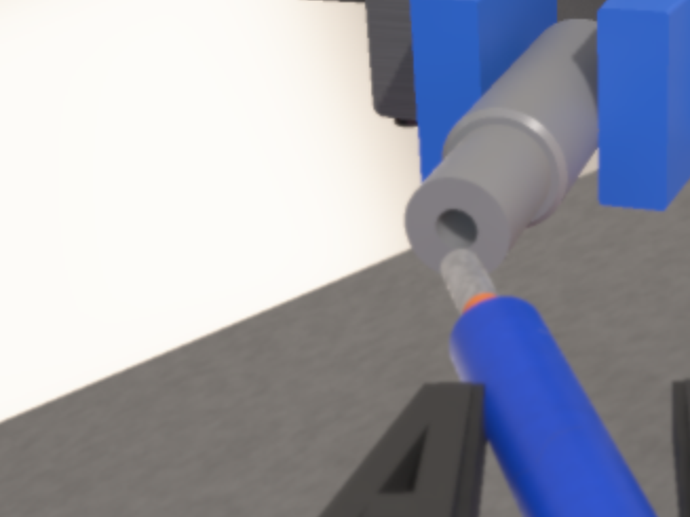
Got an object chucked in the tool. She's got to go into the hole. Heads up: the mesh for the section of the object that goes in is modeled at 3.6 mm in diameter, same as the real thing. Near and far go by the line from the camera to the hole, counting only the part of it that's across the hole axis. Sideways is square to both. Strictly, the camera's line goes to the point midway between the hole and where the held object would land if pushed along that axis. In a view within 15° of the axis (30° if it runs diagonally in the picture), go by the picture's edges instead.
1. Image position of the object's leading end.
(459, 266)
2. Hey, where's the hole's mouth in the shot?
(456, 229)
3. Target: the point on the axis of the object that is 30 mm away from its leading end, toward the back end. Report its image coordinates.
(560, 463)
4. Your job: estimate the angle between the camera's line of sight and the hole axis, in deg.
32°
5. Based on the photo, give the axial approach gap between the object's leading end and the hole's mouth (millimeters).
7.1 mm
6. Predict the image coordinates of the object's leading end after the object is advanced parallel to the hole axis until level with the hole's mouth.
(485, 232)
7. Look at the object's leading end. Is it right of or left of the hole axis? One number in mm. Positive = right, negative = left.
2.3
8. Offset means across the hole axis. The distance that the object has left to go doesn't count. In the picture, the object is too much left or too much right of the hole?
Too much right
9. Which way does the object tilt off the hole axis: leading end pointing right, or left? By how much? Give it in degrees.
left, 27°
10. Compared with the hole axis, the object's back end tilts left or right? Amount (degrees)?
right, 27°
